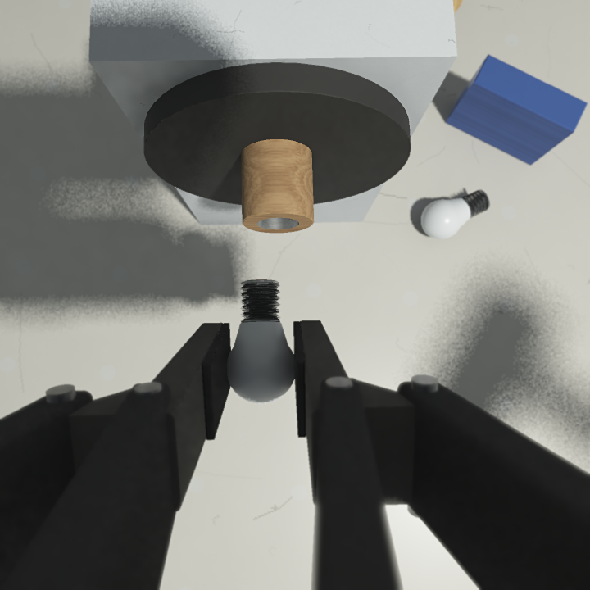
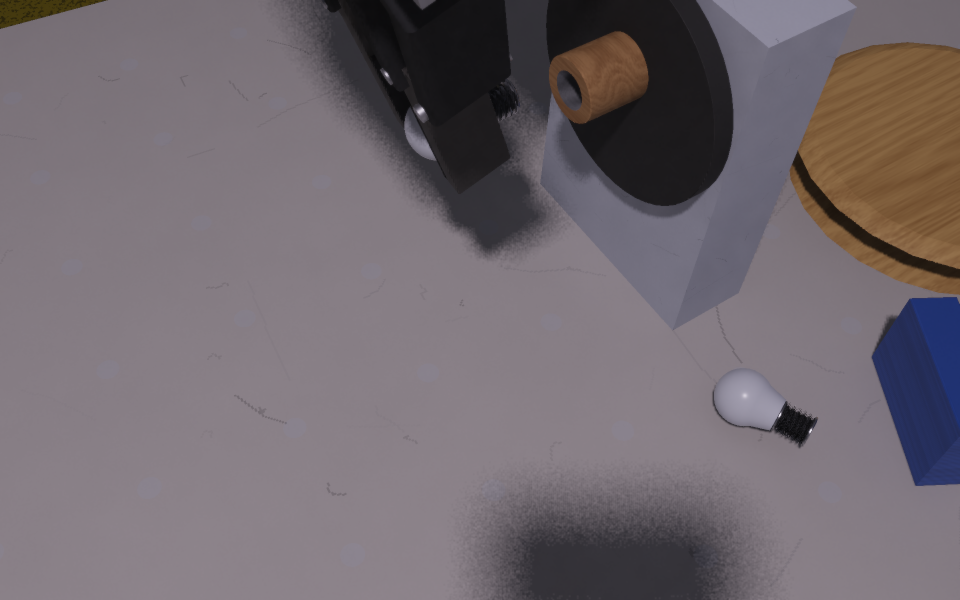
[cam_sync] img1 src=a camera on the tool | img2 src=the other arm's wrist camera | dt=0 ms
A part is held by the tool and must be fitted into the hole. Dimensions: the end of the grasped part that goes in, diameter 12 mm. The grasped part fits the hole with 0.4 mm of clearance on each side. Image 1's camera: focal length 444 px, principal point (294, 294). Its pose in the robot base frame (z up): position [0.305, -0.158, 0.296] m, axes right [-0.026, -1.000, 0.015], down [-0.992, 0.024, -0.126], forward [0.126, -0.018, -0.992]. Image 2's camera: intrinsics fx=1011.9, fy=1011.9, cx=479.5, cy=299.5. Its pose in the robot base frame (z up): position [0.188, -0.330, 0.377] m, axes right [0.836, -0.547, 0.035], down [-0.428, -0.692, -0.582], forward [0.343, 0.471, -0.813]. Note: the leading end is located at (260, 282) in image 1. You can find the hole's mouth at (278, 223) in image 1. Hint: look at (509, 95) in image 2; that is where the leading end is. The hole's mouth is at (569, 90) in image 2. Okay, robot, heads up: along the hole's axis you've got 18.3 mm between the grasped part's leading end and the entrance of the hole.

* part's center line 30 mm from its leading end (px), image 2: (424, 132)
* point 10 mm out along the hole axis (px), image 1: (278, 256)
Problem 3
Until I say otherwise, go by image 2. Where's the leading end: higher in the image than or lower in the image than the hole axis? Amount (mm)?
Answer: higher, 6 mm
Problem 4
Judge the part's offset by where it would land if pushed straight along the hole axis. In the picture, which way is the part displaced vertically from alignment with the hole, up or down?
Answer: Up
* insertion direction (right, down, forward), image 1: [-0.03, -0.99, 0.13]
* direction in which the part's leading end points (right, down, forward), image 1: [-0.03, -0.99, 0.13]
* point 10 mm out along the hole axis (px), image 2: (542, 102)
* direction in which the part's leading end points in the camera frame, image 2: [0.84, -0.43, 0.34]
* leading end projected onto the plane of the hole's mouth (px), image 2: (559, 73)
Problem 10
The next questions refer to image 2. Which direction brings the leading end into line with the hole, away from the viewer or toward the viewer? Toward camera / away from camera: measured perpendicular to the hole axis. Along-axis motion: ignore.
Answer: toward
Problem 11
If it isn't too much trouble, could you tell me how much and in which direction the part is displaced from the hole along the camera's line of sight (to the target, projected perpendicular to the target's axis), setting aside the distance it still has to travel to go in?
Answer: 2 mm away from the camera
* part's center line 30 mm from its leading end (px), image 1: (261, 385)
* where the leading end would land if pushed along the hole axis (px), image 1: (259, 222)
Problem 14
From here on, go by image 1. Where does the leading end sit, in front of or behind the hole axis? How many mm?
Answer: in front, 2 mm
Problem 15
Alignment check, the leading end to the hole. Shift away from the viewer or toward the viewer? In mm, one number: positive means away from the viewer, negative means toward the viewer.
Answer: 2
